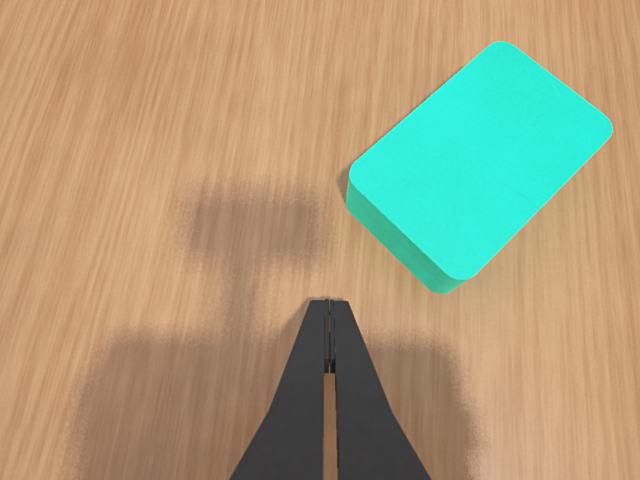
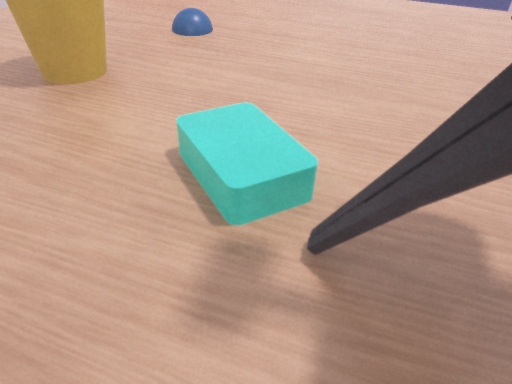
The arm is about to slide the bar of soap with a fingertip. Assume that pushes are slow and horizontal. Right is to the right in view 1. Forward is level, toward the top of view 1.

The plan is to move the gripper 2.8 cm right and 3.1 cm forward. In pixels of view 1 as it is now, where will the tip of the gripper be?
[410, 216]

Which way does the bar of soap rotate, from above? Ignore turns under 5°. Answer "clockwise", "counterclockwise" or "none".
none

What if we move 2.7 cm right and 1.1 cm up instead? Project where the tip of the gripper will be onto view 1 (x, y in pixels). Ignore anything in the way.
[417, 299]

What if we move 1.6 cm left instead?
[279, 305]

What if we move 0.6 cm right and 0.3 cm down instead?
[346, 307]

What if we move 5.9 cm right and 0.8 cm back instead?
[514, 331]
